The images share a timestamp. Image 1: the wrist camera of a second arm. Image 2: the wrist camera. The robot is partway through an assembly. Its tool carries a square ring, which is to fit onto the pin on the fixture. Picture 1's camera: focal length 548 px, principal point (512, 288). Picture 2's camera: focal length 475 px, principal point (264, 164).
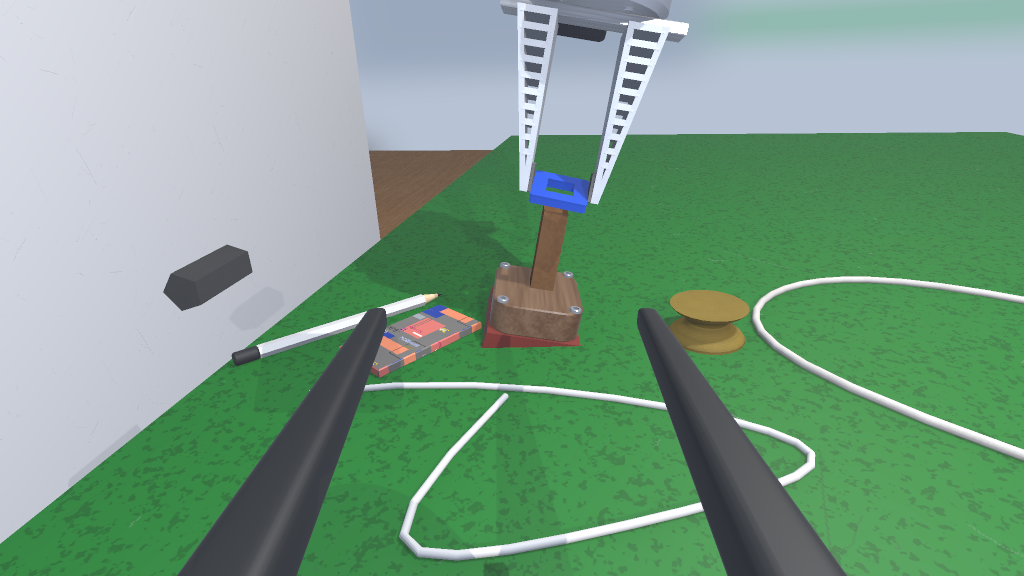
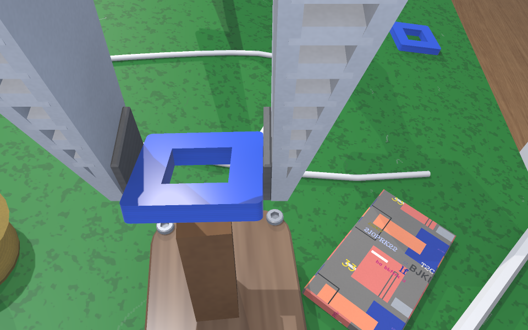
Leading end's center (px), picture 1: (558, 195)
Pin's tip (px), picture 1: (555, 209)
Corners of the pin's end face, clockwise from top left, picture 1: (543, 204), (566, 207), (568, 214), (544, 210)
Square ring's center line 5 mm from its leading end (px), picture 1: (560, 187)
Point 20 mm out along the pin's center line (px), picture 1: (562, 176)
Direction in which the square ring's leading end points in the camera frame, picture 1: [-0.15, 0.78, 0.60]
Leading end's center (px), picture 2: (200, 182)
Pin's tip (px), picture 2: (203, 213)
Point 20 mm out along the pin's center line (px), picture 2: (195, 163)
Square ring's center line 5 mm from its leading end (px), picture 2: (198, 165)
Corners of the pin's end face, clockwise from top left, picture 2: (177, 194), (228, 190), (231, 233), (175, 238)
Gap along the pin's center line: 9.2 mm
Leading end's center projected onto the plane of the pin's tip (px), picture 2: (204, 204)
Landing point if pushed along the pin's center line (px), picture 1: (555, 210)
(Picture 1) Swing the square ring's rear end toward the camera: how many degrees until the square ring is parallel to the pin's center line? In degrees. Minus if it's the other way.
-14
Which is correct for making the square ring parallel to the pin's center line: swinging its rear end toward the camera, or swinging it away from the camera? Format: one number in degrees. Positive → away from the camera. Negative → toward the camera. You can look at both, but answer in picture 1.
14
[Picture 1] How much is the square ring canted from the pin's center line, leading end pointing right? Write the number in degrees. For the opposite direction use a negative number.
-2
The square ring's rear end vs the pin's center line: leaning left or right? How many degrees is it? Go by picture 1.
2 degrees right
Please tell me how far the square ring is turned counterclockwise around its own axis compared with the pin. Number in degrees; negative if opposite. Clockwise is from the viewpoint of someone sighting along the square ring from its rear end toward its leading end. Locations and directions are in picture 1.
-6
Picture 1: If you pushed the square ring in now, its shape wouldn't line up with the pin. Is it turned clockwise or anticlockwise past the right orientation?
It's turned clockwise past it.
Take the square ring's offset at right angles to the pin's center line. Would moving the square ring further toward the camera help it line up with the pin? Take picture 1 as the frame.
No
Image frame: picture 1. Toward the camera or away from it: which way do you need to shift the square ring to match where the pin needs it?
Away
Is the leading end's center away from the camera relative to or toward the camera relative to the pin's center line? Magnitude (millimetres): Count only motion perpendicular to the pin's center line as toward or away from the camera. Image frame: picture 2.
3.2 mm away
